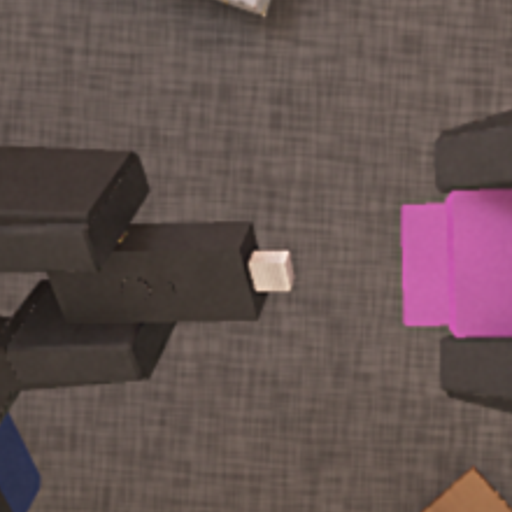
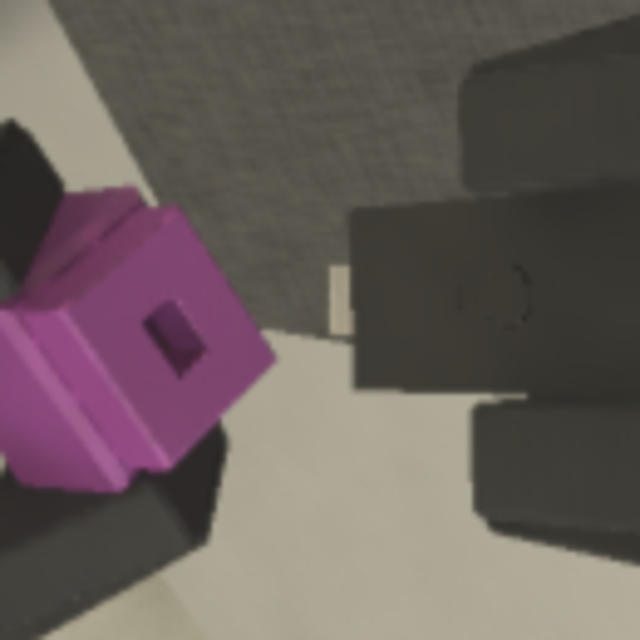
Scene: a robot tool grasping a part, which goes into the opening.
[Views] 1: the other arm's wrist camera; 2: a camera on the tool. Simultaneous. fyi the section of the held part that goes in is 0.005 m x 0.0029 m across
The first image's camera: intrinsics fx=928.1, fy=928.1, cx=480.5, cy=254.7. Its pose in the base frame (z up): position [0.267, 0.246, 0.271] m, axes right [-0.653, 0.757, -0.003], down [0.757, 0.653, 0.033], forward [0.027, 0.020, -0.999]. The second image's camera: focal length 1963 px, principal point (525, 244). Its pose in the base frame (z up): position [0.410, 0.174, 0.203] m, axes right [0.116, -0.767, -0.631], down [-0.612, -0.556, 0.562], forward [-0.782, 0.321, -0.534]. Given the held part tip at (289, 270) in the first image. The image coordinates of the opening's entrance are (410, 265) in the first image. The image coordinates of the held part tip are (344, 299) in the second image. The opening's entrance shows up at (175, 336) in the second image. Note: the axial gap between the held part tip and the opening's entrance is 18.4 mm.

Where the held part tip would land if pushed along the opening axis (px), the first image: (414, 267)
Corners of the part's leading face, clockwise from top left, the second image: (327, 266), (358, 266), (360, 332), (329, 333)
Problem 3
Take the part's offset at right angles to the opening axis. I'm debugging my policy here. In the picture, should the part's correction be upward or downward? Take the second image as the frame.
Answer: Downward
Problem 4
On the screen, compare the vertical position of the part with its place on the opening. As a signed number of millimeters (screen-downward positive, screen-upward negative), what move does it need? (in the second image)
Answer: +2.4 mm
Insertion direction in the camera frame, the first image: [1.00, -0.03, -0.08]
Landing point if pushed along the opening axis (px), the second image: (203, 305)
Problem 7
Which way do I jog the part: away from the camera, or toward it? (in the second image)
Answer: toward
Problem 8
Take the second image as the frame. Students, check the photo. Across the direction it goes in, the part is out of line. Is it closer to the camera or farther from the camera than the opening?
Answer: Farther
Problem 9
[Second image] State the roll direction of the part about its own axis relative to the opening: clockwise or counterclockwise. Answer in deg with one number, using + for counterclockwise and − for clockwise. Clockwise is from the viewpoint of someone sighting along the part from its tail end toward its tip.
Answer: -36.1
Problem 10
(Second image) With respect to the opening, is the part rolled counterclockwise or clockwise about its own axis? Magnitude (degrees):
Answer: 36.1° clockwise
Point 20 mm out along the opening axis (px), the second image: (329, 332)
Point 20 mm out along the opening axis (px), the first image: (271, 269)
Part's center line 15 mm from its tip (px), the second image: (480, 296)
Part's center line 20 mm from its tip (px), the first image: (156, 273)
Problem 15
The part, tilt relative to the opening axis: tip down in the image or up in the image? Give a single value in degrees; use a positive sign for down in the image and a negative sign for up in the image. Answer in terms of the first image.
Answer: 0.5
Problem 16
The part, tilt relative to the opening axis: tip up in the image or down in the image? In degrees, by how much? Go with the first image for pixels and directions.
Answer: 0.5° down
